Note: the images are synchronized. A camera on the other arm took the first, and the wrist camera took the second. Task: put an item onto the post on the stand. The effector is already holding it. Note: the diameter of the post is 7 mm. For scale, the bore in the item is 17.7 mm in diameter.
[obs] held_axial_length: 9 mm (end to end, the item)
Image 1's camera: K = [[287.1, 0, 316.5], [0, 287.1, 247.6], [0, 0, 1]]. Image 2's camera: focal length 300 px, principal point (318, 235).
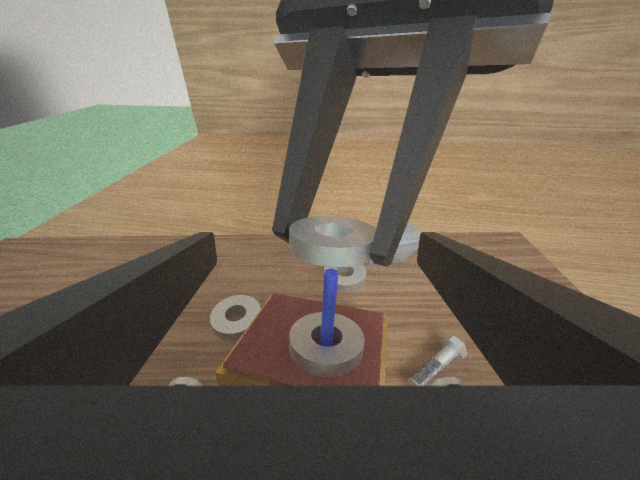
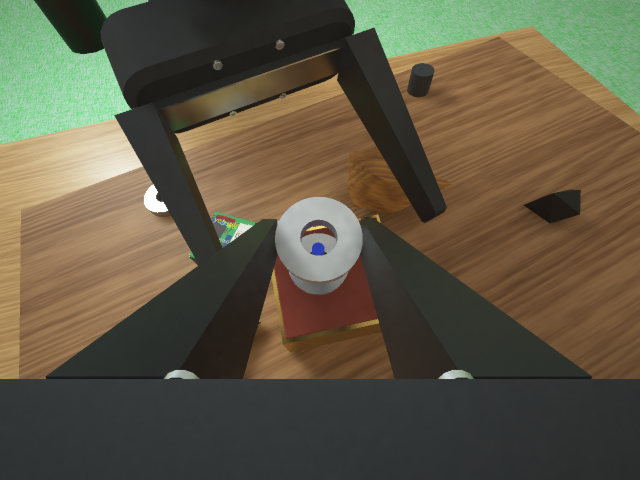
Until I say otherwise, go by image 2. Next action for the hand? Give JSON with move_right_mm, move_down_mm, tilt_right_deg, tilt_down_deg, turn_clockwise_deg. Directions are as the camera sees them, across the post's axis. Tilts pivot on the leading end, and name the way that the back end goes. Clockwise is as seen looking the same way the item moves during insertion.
{"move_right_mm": -0.3, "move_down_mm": 0.0, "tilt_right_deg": 0, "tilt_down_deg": 0, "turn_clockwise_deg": 0}
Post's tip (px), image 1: (331, 271)
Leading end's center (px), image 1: (332, 247)
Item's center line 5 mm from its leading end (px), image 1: (333, 237)
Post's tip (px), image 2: (318, 248)
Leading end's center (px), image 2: (318, 242)
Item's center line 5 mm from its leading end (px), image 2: (318, 239)
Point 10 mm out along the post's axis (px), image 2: (318, 244)
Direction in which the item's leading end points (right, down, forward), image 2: [0.00, 0.28, 0.96]
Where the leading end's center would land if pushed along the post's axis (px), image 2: (318, 248)
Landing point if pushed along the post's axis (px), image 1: (330, 271)
